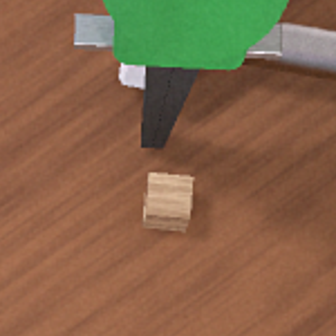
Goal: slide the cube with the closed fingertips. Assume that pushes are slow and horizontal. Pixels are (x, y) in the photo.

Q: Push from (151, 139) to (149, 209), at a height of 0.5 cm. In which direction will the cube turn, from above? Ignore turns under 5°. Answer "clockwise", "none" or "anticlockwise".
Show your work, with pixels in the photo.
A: In the photo, it goes mostly down.
The center of mass is at (167, 202).
The push's line passes left of the center of mass.
Pushing down, left of the center of mass, turns it counterclockwise.
Answer: anticlockwise
